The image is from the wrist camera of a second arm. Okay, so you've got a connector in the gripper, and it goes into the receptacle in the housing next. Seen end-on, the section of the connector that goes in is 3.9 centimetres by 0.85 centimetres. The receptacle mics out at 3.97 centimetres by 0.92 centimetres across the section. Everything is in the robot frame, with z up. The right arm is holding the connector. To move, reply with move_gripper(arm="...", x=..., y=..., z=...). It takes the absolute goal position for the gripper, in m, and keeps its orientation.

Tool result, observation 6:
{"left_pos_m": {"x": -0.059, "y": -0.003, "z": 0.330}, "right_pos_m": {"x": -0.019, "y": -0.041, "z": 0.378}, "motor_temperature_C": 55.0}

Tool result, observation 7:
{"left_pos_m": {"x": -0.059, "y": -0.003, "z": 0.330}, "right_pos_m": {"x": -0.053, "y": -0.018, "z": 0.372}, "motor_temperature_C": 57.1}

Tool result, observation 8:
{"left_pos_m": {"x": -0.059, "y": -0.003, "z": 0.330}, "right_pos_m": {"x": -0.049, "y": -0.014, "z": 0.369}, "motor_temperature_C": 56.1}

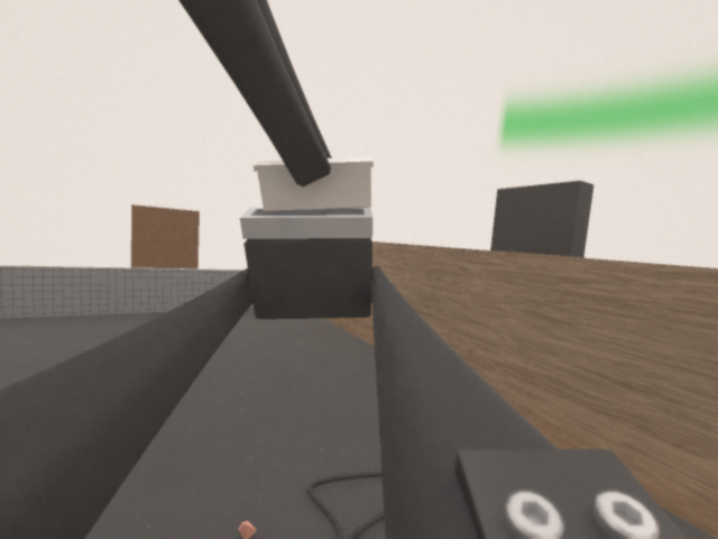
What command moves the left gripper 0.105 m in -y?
move_gripper(arm="left", x=-0.059, y=-0.108, z=0.330)
